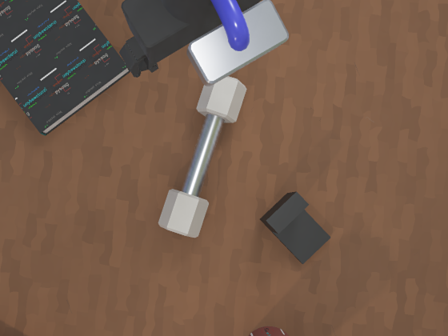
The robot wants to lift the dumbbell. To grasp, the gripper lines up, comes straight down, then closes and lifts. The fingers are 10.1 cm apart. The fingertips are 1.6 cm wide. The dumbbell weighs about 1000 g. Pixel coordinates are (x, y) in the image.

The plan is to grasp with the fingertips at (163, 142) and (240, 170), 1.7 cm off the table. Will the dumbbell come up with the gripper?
Yes
